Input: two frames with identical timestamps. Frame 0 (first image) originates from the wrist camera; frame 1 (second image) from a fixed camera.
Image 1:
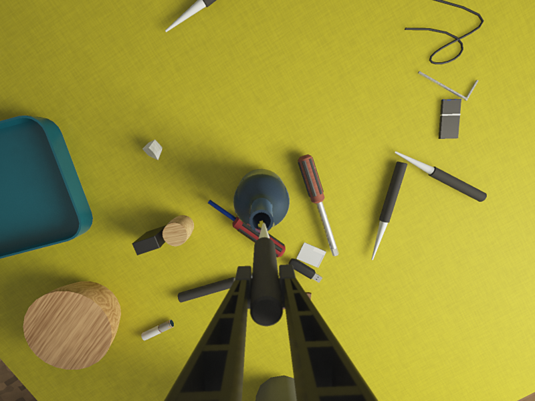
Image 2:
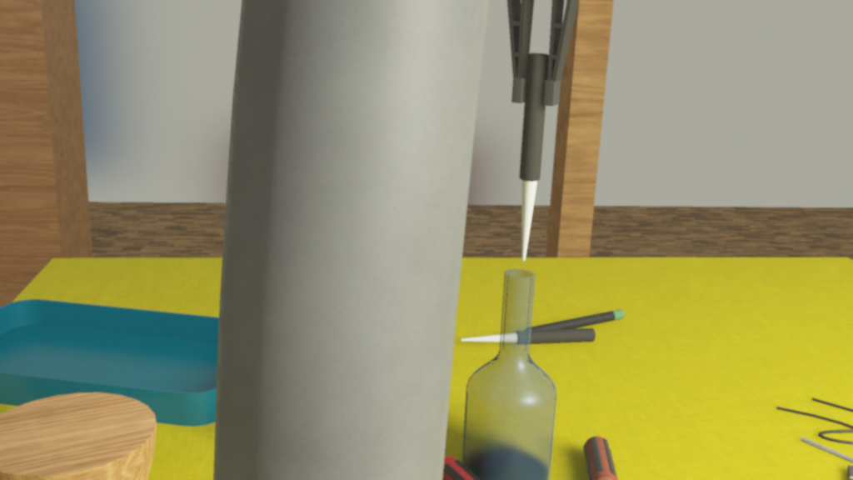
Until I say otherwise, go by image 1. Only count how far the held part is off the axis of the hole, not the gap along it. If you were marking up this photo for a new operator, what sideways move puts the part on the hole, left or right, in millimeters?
Left, 2 mm
